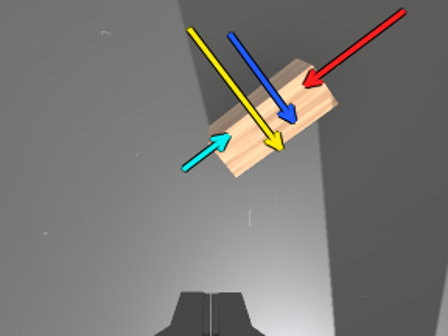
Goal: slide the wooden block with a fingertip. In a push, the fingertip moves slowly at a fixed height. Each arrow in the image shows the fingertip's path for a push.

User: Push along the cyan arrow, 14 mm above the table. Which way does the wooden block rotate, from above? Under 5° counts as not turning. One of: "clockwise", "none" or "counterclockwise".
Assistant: none
